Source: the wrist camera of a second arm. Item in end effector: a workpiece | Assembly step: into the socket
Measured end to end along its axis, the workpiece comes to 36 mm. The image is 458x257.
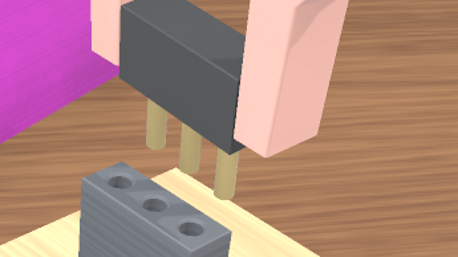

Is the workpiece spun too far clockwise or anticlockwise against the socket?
clockwise
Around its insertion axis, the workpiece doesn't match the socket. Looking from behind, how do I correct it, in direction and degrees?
Counter-clockwise by 3°
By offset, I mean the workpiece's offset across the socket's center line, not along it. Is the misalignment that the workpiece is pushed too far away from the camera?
Yes
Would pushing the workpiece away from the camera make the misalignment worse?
Yes
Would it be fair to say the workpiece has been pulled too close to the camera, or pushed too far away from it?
pushed
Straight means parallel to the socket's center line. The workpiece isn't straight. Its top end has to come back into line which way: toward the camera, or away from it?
away
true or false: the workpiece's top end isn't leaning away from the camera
true
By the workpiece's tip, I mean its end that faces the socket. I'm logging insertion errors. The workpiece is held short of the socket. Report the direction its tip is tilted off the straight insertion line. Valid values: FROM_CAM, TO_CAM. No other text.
FROM_CAM
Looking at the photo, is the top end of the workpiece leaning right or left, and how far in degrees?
Left, 2°
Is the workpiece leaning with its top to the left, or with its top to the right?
Top to the left
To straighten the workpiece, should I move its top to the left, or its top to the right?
Top to the right
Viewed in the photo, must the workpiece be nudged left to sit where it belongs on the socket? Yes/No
Yes
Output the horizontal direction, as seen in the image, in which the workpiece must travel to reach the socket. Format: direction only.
left
